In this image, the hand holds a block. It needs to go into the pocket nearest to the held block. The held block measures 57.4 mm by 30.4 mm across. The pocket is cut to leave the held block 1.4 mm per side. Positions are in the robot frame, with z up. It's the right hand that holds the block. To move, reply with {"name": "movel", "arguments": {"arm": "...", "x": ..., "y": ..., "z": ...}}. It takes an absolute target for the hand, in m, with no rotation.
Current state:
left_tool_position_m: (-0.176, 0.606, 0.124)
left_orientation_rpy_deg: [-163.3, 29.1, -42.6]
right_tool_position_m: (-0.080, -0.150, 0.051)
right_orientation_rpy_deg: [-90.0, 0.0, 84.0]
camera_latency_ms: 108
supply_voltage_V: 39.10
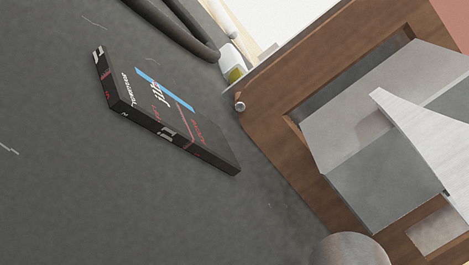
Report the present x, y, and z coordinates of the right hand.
(-0.080, -0.150, 0.051)
